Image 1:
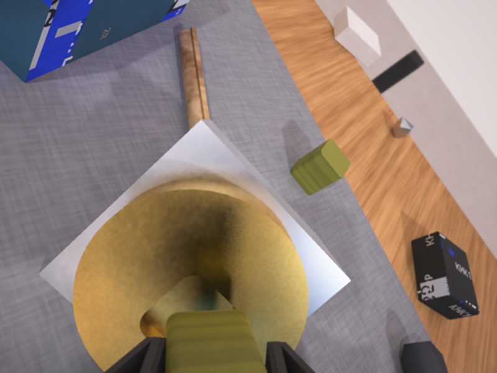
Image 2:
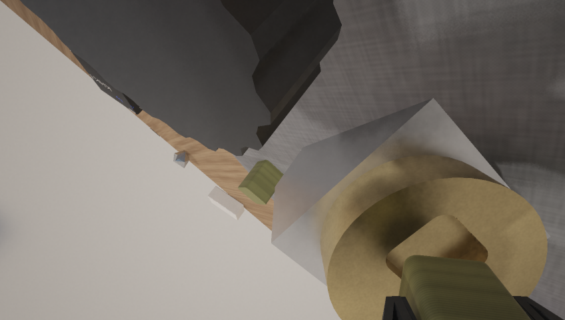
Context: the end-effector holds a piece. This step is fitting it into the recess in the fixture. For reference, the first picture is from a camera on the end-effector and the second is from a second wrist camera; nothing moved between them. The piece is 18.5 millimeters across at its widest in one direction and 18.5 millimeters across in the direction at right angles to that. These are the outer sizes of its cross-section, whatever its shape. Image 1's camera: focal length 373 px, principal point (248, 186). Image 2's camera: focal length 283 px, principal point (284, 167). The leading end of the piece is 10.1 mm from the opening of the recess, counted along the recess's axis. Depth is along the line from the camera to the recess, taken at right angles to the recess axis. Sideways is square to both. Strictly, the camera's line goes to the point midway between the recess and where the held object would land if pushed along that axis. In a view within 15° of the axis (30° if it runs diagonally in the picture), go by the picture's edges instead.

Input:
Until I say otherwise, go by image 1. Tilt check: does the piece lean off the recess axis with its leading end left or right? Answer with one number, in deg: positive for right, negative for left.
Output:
-10
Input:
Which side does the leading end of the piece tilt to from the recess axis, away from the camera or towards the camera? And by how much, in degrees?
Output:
3 deg towards
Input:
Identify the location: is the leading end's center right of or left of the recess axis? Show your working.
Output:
Leading end at (206, 345), recess at (193, 325)
Gap along the axis ≈ 10.1 mm
Pushed straight in, it lands at (208, 322)
Its miss has a component of 14.6 px right
Scale that way ≈ 3.88 px/mm
Offset = 14.6 / 3.88 = 3.8 mm
Answer: right
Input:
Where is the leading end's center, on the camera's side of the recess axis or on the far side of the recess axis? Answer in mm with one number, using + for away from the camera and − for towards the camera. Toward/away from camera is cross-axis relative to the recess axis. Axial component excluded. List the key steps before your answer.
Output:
Image 1: leading end at (206, 345), recess at (193, 325)
Image 2: leading end at (440, 290), recess at (436, 258)
Let g be the gap along the axis, d the offset away from image 1's camera, and s the offset to the right in image 1
s ≈ 3.8 mm
In image 1 it looks 3.9 mm out along the axis: 0.52 g + 0.85 d - 0.03 s = 3.9
In image 2 it looks 6.3 mm out along the axis: 0.73 g - 0.5 d - 0.47 s = 6.3
Solving: g = 10.1 mm, d = -1.4 mm
Answer: -1.4
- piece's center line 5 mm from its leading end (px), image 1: (208, 360)
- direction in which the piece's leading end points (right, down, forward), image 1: [-0.21, -0.25, 0.95]
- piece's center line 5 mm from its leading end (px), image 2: (448, 306)
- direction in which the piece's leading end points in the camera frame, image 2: [0.17, -0.31, 0.94]
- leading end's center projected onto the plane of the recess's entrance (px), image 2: (421, 261)
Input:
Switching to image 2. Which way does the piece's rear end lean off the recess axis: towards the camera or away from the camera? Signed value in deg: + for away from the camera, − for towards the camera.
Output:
-8
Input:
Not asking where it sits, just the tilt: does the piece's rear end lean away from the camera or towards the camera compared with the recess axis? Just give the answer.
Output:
towards
